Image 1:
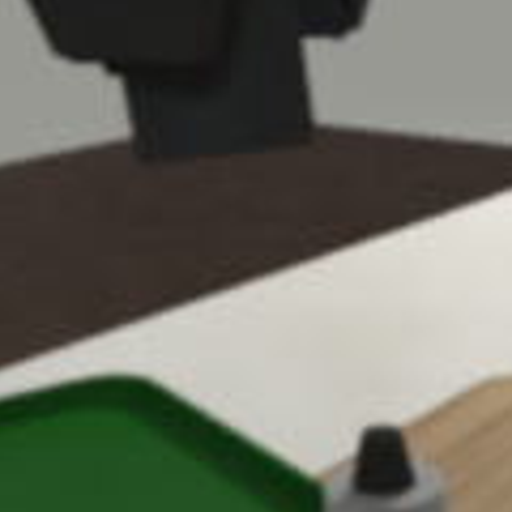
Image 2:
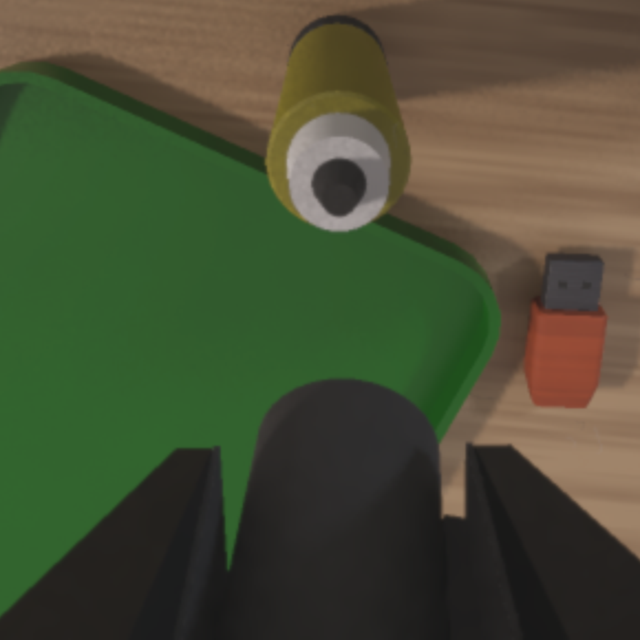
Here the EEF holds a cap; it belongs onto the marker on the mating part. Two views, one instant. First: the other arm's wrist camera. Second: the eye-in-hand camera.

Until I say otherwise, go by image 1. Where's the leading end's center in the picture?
[228, 152]
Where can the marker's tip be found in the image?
[381, 431]
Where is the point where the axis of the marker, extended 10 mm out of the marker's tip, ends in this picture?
[376, 340]
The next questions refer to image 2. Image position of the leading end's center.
[347, 449]
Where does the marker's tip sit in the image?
[339, 200]
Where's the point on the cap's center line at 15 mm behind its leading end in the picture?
[336, 585]
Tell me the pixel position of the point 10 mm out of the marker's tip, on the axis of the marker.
[339, 232]
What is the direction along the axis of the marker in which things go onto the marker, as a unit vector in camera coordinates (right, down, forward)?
[0.02, -0.26, 0.97]
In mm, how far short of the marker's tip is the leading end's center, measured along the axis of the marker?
27.4 mm
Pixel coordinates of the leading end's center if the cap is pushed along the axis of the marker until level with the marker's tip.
[344, 314]
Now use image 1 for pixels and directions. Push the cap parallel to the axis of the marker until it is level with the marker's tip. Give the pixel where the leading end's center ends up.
[257, 411]
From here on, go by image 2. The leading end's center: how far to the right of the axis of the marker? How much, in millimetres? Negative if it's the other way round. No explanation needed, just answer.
0.3
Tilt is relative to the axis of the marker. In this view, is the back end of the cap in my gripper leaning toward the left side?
Yes
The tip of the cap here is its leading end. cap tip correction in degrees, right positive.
-4
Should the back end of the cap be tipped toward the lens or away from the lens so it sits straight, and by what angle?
Toward the lens, 8°
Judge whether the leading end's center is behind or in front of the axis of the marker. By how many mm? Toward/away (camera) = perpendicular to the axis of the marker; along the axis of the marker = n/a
behind, 15.5 mm
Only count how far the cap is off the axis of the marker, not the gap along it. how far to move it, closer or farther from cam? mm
closer, 15.5 mm
